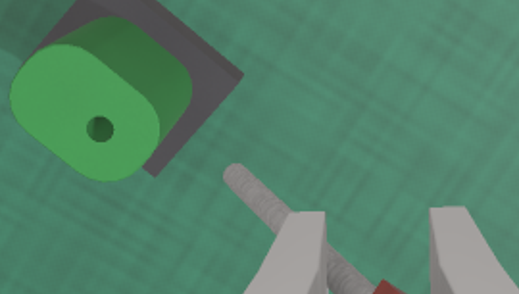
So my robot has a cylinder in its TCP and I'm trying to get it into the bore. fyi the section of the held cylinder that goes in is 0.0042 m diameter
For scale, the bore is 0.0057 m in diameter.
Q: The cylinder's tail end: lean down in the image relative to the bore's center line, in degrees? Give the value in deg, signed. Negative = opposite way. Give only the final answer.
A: +1
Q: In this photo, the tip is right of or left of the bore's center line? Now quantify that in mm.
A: Right, 32 mm
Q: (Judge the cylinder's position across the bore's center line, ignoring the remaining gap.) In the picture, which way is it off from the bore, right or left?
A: right
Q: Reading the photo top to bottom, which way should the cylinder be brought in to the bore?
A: Toward the bottom
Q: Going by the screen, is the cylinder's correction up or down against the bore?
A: The correction is down on the screen.
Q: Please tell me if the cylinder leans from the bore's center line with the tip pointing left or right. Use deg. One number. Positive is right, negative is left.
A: -28
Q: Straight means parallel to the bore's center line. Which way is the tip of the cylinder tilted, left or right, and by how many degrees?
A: Left, 28 degrees
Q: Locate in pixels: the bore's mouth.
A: (100,129)
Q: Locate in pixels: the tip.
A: (234,174)
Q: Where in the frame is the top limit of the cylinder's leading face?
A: (233,162)
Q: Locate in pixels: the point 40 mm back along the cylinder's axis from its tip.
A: (335,272)
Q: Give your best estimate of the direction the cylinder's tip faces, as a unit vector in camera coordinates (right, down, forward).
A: [-0.50, -0.16, 0.85]
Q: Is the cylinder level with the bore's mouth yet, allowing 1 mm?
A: No
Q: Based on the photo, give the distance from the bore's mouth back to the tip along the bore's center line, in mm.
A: 30 mm
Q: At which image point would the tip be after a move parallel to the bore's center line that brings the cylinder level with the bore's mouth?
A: (257,122)
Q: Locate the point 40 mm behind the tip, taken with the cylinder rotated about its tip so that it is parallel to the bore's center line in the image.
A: (183,288)
